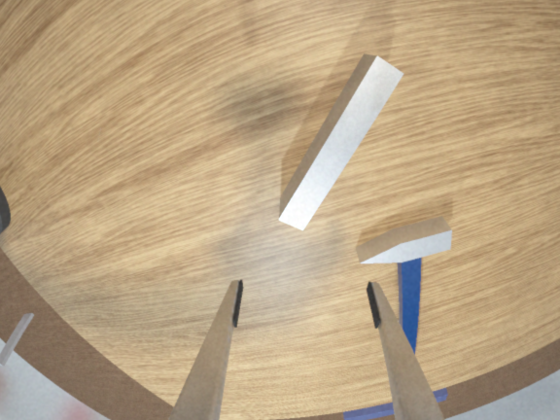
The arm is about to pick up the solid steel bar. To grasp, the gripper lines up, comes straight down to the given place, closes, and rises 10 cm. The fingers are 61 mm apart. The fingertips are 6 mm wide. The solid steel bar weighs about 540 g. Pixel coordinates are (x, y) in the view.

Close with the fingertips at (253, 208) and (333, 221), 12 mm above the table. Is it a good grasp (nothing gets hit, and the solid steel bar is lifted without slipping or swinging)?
No
